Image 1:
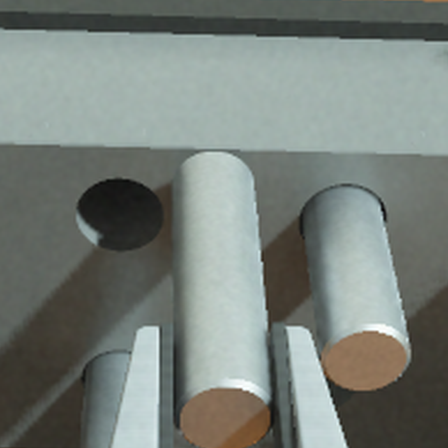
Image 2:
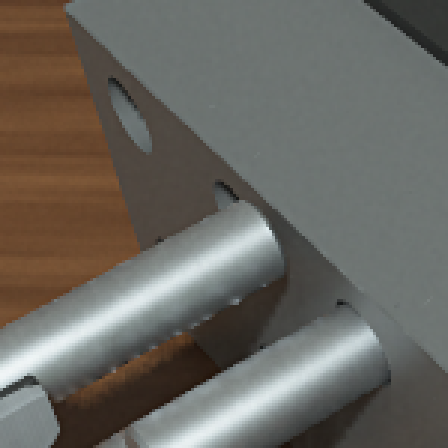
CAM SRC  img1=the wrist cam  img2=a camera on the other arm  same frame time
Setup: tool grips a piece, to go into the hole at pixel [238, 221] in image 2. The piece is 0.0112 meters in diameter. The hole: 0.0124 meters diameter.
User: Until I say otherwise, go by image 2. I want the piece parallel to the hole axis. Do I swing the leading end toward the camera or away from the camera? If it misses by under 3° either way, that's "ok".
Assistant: ok
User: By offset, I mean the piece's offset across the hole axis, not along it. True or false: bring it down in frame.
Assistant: False
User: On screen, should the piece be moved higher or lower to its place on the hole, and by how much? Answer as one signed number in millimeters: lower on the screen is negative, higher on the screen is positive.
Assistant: +3 mm
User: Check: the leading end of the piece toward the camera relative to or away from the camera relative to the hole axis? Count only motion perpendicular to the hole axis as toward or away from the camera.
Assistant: Toward
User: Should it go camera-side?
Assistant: No.
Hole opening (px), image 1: [119, 215]
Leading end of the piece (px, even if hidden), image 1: [212, 184]
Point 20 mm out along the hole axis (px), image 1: [114, 304]
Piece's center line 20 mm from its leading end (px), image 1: [217, 273]
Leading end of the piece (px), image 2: [264, 236]
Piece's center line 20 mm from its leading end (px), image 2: [123, 313]
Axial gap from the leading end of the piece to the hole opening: 2 mm
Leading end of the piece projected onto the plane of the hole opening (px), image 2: [276, 230]
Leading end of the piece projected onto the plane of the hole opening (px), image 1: [212, 177]
